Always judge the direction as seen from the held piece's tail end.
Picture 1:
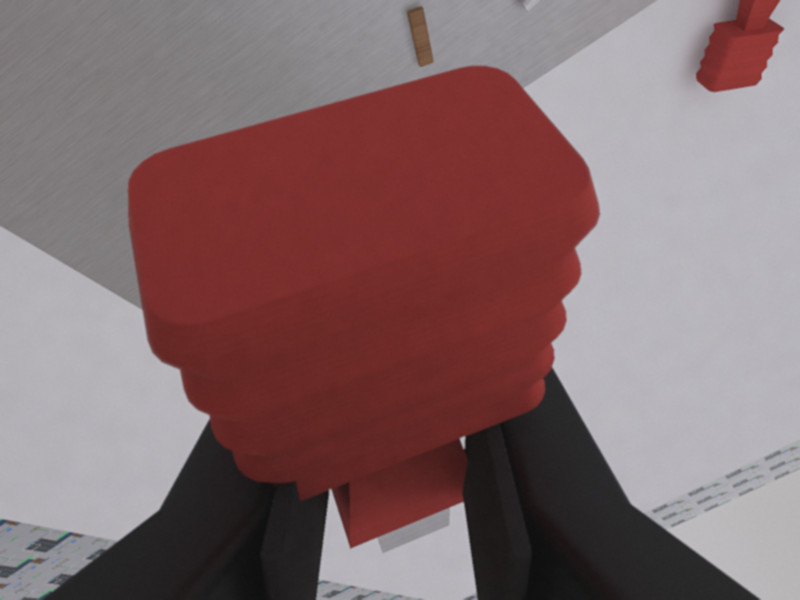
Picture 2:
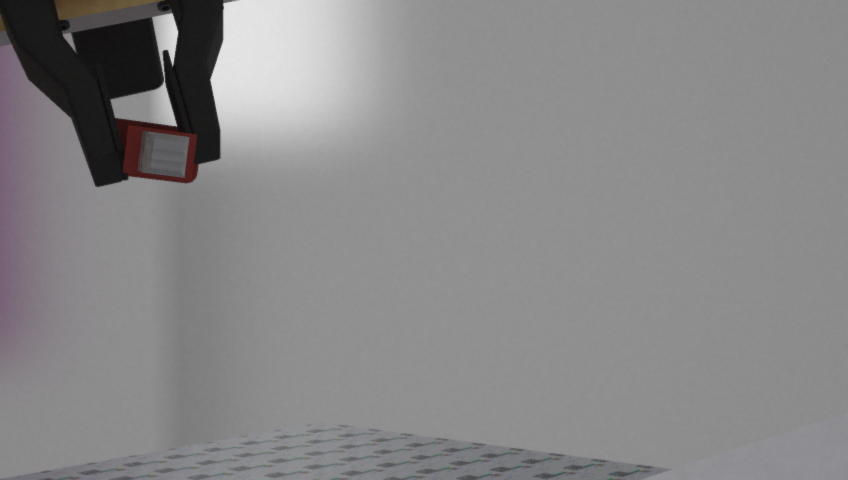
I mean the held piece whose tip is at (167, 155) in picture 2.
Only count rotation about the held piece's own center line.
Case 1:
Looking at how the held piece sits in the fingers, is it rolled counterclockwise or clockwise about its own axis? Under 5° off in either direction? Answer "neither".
Counterclockwise
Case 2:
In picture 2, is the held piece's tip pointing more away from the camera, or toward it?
Toward
